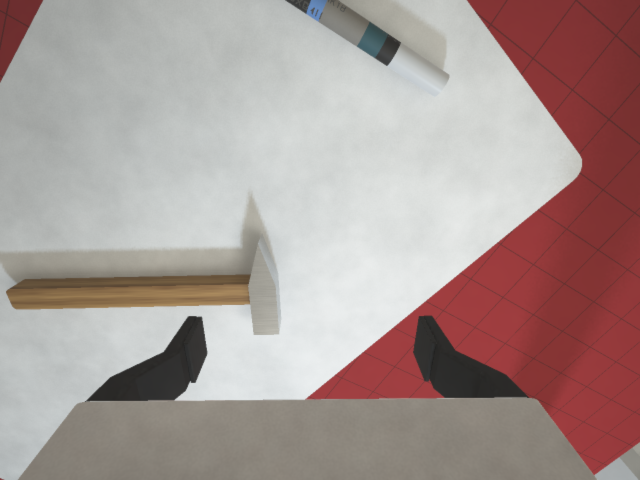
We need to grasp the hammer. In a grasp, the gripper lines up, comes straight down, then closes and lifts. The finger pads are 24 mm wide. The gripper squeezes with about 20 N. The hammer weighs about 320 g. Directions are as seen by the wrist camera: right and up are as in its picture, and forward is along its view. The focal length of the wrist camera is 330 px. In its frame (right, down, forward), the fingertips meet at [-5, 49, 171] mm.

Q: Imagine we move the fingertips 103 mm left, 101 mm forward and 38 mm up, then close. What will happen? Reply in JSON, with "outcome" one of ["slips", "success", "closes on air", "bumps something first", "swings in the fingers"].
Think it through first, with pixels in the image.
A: Open fingertips: [123, 253] and [256, 254]
Their height above the table: 11 mm
Way in: a finger hits the hammer at [255, 272].
Answer: {"outcome": "bumps something first"}

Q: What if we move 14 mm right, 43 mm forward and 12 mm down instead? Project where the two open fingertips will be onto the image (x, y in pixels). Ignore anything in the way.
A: [250, 333] and [418, 333]

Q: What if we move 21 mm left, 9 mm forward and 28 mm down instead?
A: [173, 382] and [373, 380]

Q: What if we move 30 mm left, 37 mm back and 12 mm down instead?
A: [98, 390] and [368, 388]

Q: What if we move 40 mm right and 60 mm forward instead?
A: [292, 310] and [447, 309]

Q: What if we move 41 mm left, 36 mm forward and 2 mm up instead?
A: [158, 315] and [333, 315]

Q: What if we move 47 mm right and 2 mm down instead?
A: [297, 338] and [506, 337]

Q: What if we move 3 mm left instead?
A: [199, 335] and [409, 334]

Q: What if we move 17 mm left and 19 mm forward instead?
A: [186, 325] and [376, 325]
